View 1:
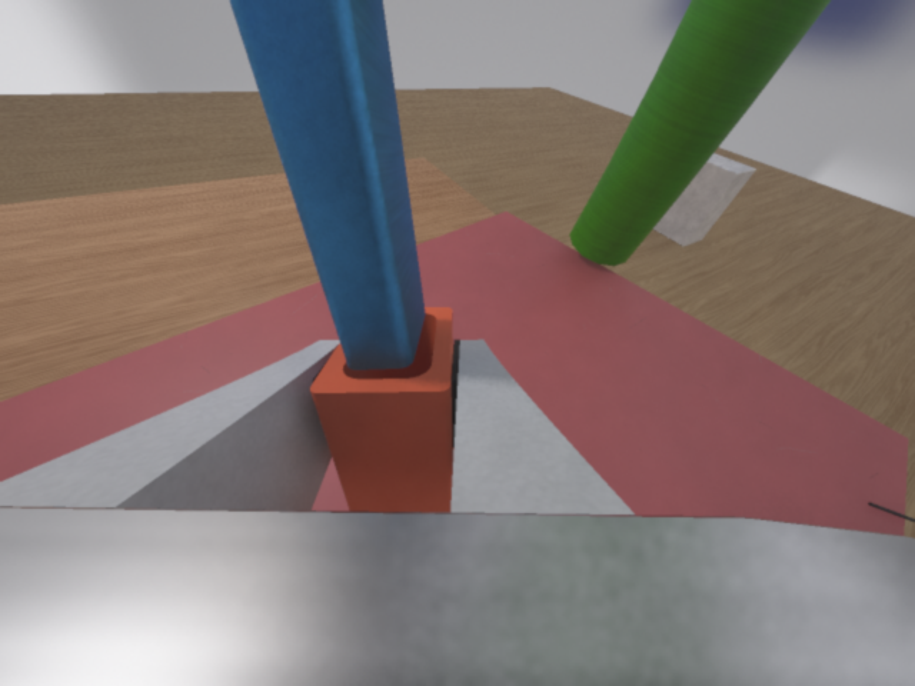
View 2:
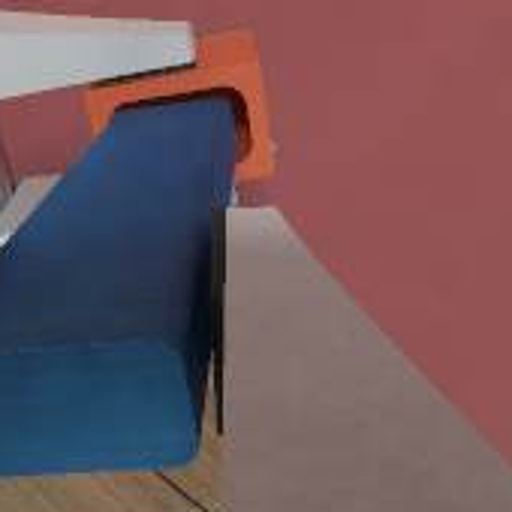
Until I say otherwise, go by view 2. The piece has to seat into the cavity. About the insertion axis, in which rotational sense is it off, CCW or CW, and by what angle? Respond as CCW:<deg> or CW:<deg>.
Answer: CW:2
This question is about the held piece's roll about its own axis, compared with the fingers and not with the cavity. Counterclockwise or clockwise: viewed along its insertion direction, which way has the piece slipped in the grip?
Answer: It has slipped counterclockwise in the grip.
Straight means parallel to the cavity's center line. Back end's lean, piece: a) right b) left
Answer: b
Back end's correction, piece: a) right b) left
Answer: a
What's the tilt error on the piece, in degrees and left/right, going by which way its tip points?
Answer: 3° right
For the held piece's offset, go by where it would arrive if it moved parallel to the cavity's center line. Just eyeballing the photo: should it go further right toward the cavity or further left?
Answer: It should go further right.
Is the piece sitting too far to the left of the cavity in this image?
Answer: Yes
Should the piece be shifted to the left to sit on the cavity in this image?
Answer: No
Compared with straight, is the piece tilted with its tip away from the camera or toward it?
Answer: It's tilted with its tip away from the camera.
